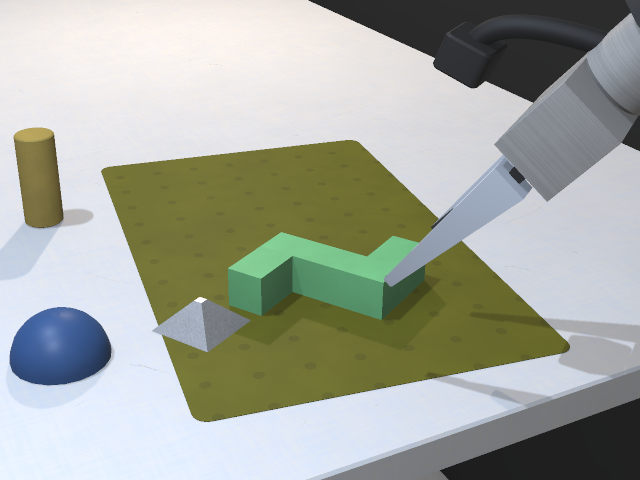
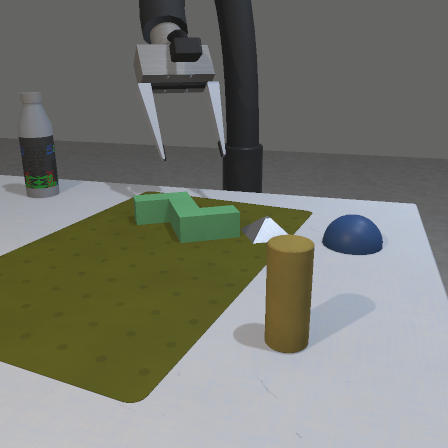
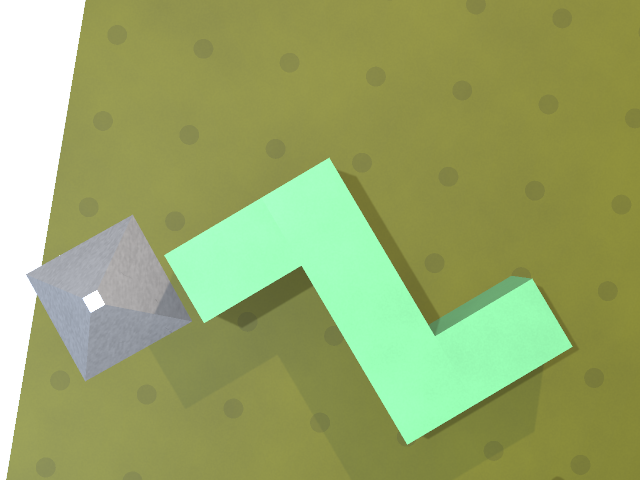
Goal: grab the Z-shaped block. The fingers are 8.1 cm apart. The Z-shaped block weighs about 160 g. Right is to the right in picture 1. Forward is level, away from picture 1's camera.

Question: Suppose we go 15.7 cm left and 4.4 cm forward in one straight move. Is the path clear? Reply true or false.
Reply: true
